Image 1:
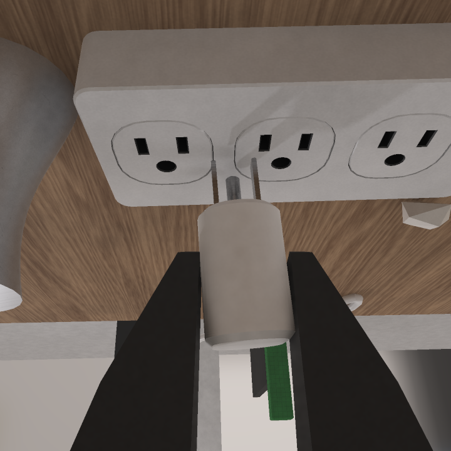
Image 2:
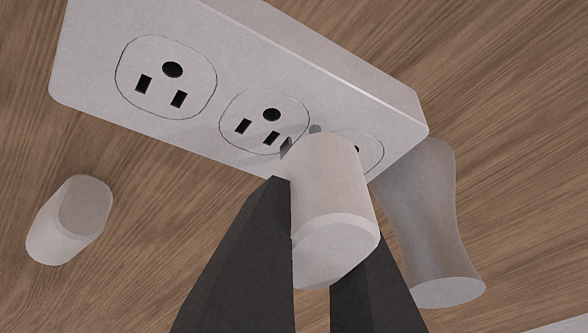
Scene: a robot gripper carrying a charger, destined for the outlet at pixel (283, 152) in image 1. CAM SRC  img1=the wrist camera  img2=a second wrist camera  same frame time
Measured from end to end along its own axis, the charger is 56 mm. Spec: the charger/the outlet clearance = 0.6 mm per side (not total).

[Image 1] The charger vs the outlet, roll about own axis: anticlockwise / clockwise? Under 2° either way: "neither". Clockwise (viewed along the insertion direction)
neither
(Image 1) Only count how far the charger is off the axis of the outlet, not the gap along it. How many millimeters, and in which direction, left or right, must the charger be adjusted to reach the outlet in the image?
16.9 mm, right
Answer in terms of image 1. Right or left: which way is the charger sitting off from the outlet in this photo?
left
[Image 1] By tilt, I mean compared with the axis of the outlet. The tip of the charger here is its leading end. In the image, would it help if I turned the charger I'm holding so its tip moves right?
Yes
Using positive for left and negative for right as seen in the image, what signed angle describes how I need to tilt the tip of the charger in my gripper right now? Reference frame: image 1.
-2°
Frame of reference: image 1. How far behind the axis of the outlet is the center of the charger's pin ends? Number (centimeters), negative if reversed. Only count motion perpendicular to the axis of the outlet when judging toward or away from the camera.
0.26
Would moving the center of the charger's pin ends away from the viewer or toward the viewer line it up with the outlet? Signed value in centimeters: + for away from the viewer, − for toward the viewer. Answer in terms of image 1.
-0.26
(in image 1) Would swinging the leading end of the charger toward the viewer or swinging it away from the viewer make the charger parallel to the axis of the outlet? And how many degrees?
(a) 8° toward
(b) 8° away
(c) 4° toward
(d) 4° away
b
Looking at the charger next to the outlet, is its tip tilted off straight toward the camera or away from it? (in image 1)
Its tip is tilted off toward the camera.
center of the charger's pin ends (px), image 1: (232, 170)
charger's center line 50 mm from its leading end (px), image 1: (247, 324)
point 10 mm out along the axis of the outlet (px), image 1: (286, 178)
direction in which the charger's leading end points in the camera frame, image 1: [-0.08, -0.94, 0.34]
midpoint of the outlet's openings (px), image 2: (264, 124)
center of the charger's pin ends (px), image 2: (306, 139)
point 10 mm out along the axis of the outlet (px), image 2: (263, 143)
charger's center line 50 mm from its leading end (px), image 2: (321, 243)
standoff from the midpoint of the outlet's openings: 0.33 cm
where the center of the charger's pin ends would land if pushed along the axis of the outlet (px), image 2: (305, 133)
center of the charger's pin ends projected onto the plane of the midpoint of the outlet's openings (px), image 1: (232, 162)
